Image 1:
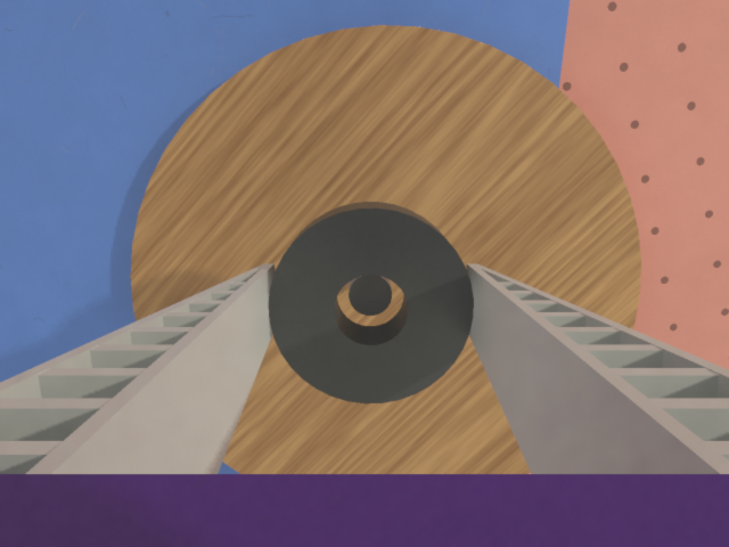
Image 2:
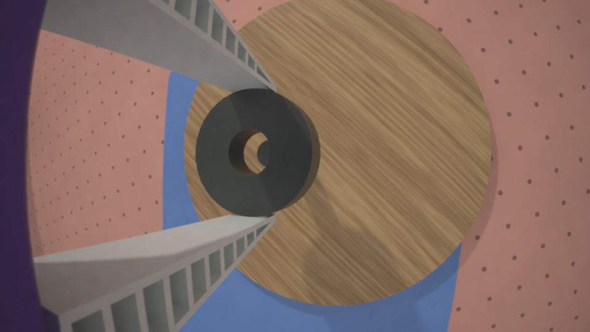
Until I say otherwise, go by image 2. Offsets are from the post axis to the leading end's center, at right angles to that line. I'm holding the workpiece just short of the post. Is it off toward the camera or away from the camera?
It's off away from the camera.
